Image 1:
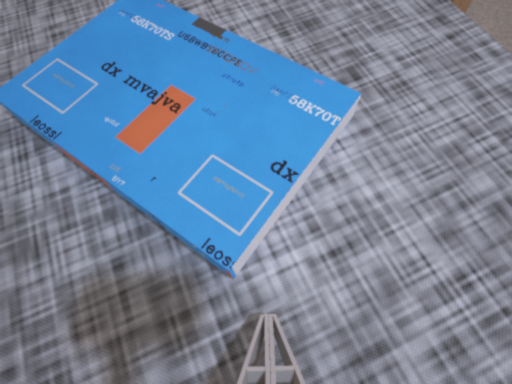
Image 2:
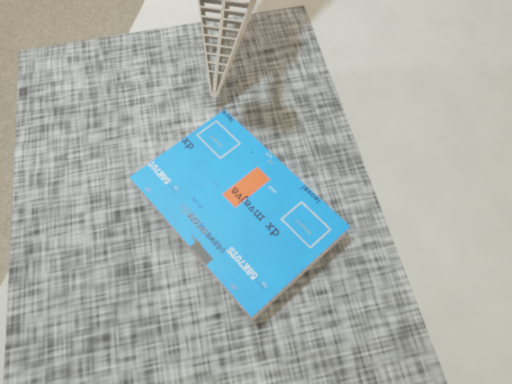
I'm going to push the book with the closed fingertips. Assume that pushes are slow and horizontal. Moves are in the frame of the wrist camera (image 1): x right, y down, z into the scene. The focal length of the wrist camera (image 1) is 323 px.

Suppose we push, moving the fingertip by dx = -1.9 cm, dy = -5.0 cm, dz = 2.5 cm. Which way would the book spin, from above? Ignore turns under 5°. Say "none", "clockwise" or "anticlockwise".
none
